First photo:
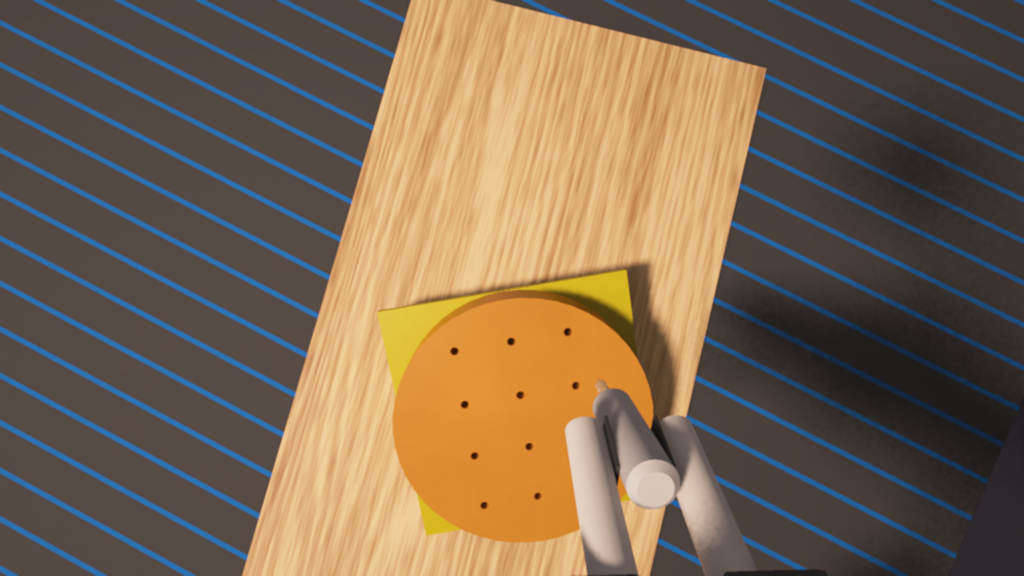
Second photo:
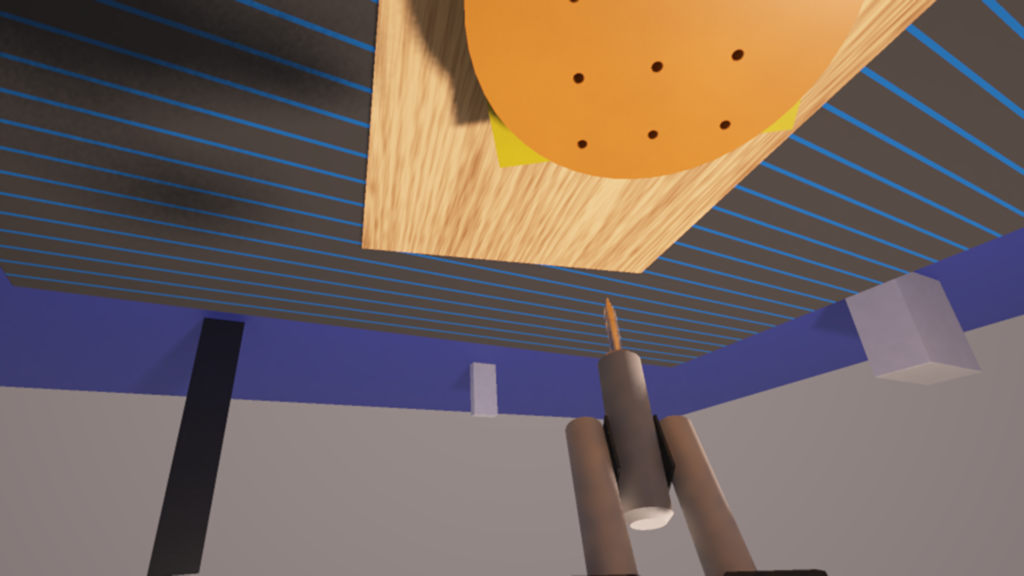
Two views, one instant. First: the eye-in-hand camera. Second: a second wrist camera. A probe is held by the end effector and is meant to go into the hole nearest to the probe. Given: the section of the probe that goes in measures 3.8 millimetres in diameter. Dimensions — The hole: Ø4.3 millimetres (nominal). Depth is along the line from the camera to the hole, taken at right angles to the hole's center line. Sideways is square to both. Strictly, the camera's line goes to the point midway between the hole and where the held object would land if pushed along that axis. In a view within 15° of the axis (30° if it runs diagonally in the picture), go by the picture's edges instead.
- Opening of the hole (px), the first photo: (568, 332)
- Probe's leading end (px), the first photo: (597, 378)
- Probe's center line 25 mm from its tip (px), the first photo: (612, 407)
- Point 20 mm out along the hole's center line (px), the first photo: (573, 343)
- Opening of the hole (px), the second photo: (581, 144)
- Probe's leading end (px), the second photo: (607, 299)
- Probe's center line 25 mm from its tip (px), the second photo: (618, 363)
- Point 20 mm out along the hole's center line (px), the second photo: (587, 173)
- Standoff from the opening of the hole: 0.0815 m
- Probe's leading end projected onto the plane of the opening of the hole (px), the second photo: (580, 154)
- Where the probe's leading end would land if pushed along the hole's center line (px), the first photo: (568, 322)

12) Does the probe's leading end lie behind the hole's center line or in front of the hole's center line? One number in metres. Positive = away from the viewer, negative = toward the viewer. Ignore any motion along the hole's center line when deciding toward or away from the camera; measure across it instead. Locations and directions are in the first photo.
-0.0047

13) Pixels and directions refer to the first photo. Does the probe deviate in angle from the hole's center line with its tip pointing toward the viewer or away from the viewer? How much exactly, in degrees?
0.0 degrees

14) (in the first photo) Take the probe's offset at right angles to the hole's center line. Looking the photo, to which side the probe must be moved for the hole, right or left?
Left

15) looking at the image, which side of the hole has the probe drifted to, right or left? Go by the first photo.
right
